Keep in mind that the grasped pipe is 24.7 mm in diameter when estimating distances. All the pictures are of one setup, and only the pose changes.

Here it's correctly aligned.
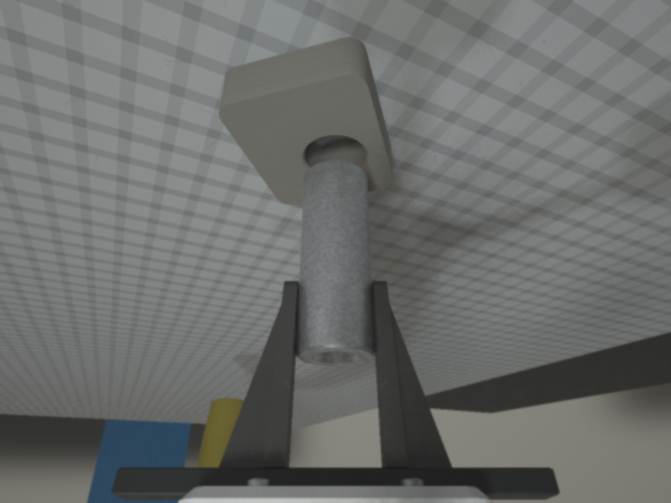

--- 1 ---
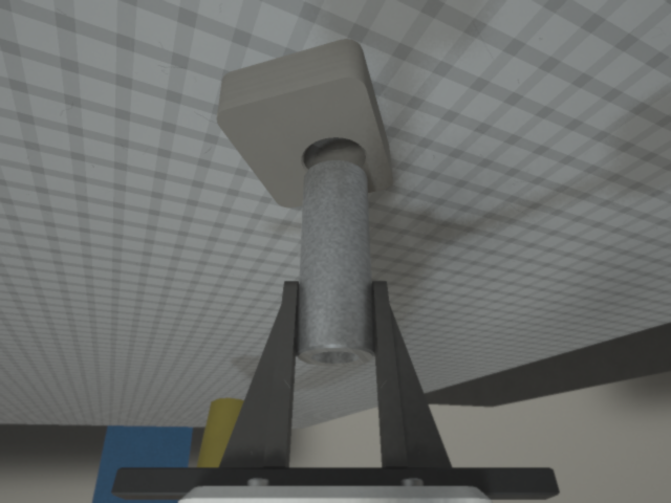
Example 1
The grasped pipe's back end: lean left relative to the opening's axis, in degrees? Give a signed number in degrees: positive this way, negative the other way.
2

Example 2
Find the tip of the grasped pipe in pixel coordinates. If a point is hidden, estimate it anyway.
(335, 181)

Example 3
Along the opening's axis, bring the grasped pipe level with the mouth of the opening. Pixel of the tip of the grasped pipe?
(334, 161)

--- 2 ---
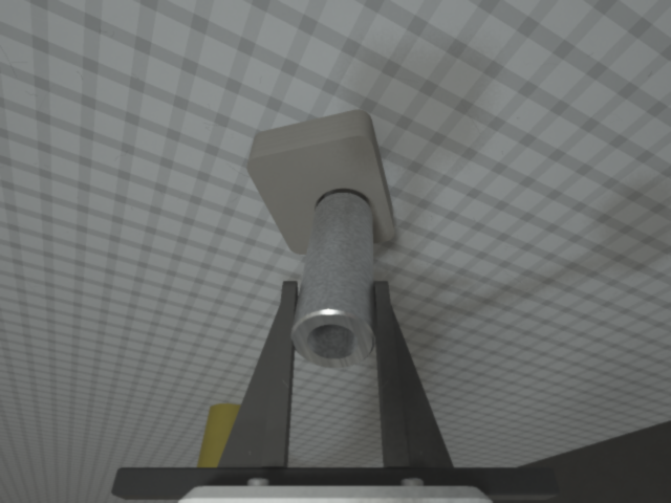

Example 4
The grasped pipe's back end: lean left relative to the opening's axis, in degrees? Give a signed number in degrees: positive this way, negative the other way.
2

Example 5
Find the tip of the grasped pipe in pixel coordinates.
(343, 218)

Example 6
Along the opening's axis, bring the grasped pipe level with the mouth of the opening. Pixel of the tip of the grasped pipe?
(343, 196)

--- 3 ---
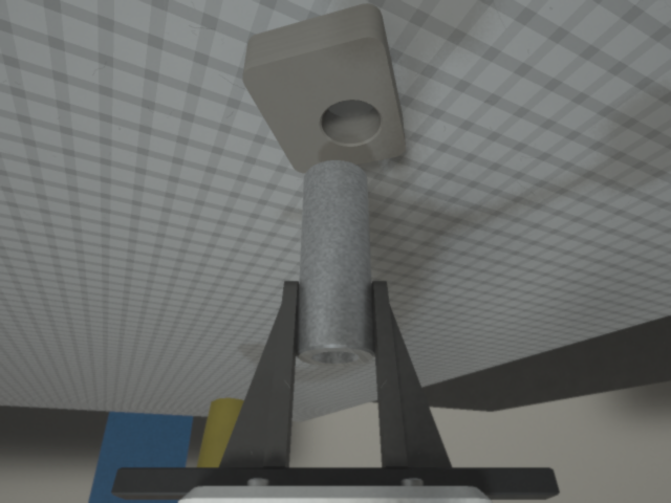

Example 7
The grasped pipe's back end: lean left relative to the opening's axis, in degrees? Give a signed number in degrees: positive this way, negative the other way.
0

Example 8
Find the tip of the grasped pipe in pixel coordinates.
(335, 181)

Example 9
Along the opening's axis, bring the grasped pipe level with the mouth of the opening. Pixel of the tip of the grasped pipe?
(335, 125)

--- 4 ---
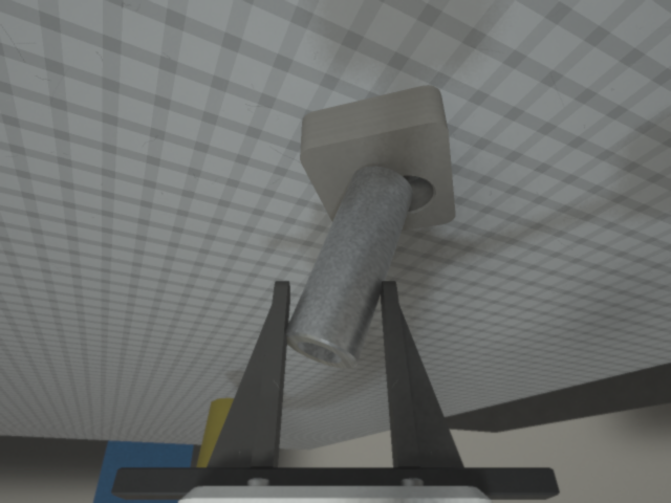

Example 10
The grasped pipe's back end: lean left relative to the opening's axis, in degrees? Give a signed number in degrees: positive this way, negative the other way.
19

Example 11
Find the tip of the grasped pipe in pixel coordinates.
(381, 188)

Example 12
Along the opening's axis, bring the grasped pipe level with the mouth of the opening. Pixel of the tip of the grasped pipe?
(381, 180)

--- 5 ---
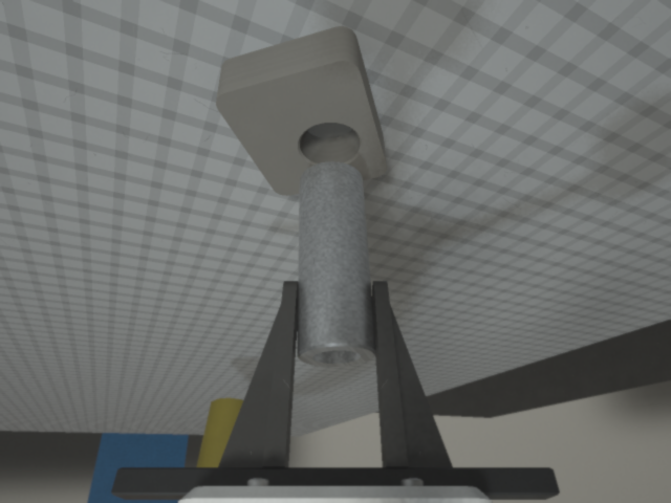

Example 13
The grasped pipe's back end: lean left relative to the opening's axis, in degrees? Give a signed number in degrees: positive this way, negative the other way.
0

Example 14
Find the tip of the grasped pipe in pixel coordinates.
(331, 182)

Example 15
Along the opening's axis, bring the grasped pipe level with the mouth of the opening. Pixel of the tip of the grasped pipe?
(330, 146)

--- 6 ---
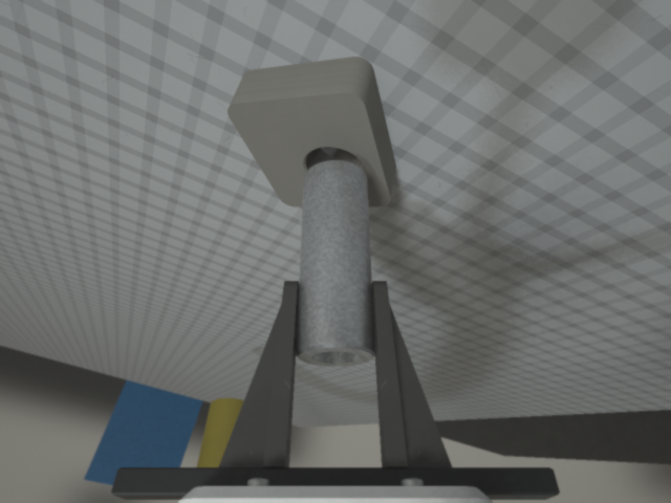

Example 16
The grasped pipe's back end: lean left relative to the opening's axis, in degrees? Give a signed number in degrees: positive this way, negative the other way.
-12

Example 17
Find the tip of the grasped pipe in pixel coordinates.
(335, 181)

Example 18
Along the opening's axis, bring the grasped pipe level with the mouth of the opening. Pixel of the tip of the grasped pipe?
(340, 160)

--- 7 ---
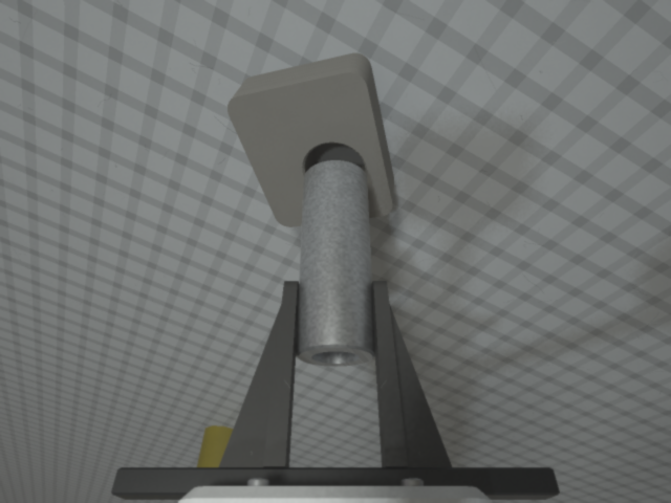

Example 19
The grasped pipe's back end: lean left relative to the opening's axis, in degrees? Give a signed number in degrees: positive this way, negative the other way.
-11

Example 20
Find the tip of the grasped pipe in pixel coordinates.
(335, 181)

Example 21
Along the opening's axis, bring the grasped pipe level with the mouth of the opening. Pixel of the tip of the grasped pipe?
(338, 169)
